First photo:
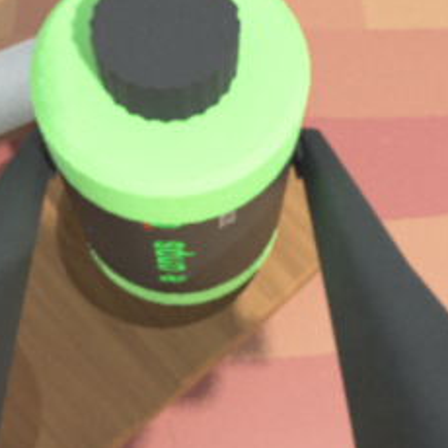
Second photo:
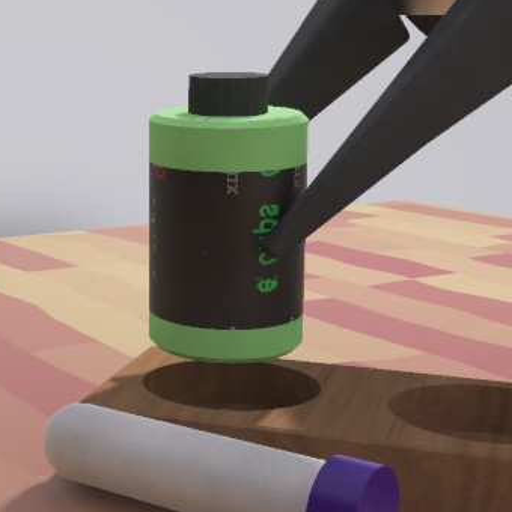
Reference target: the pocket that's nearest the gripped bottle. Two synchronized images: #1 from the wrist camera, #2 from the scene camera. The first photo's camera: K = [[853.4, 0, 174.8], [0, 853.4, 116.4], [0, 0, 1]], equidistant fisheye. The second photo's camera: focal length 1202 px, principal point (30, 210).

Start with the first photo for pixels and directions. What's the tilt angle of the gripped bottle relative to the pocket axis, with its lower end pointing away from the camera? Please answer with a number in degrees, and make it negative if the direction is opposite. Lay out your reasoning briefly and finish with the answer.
If it were straight, the gripped bottle would be seen about 19° from end-on
It's seen about 20° from end-on
Its top leans 20 - 19 = 1° away from the camera, so its lower end points toward the camera
Answer: -1

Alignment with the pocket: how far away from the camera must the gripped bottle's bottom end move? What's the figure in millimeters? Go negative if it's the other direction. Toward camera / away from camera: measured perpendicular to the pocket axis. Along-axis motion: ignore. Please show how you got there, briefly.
The first photo: lower end at (180, 211), pocket at (161, 223)
The second photo: lower end at (224, 341), pocket at (230, 383)
Let g be the gap along the axis, d the offset away from the first photo's camera, and s the offset to the right in the first photo
s ≈ 5.1 mm
In the first photo it looks 3.0 mm out along the axis: 0.31 g + 0.95 d - 0.03 s = 3.0
In the second photo it looks 13.8 mm out along the axis: 0.96 g - 0.17 d + 0.23 s = 13.8
Solving: g = 13.0 mm, d = -0.9 mm
Answer: 0.9

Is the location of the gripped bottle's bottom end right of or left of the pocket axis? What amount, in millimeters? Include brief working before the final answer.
Lower end at (180, 211), pocket at (161, 223)
Gap along the axis ≈ 13.0 mm
Pushed straight in, it lands at (180, 226)
Its miss has a component of 18.7 px right
Scale that way ≈ 3.68 px/mm
Offset = 18.7 / 3.68 = 5.1 mm
Answer: 5.1 mm right

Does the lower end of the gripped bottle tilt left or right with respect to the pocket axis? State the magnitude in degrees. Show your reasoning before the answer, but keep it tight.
Lower end at (180, 211)
50 mm back along its center line: (173, 125)
If it were straight, that would be at (181, 131)
The difference has a component of 8.4 px left
At about 4.91 px/mm, that's 8.4 / 4.91 = 1.7 mm
Its top leans asin(1.7 / 50) = 2° that way, so its lower end points right
Answer: 2 degrees right
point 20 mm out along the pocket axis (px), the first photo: (160, 199)
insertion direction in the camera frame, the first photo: [0.00, 0.43, 0.90]
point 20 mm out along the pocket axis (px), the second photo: (231, 324)
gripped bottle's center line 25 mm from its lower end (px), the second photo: (225, 268)
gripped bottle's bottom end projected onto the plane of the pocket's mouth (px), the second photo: (224, 379)
